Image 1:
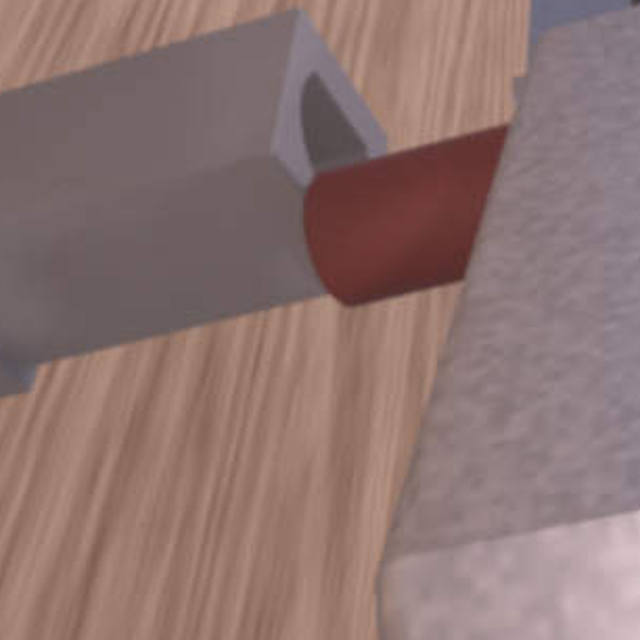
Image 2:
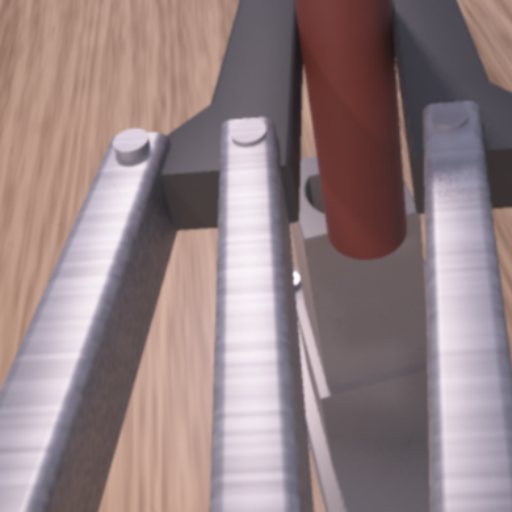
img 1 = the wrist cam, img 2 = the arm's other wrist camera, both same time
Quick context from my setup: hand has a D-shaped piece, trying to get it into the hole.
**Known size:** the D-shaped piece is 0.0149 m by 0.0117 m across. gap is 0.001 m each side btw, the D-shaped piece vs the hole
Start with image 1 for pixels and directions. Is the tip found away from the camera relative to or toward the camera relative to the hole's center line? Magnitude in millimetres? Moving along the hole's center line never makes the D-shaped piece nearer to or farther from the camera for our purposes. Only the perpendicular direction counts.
Toward, 10.1 mm

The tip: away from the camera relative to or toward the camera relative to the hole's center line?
Toward

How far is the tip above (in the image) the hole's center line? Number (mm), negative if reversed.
-10.1

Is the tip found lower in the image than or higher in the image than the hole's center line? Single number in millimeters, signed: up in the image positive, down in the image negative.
-10.1

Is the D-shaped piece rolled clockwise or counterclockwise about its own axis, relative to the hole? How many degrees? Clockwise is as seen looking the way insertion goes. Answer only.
Clockwise, 13.2°

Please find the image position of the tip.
[334, 240]

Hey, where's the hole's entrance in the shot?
[338, 144]

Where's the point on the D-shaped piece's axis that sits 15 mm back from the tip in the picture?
[465, 207]

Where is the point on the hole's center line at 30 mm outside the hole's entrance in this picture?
[587, 78]

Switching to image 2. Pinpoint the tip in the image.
[367, 231]

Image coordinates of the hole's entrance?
[346, 186]

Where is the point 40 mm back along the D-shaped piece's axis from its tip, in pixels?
[348, 56]

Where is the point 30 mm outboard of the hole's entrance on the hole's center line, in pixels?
[332, 65]

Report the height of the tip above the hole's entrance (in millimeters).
1.2 mm

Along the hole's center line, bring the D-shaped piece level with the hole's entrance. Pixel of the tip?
[367, 235]

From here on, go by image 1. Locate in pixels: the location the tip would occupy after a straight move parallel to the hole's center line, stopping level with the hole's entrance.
[324, 242]
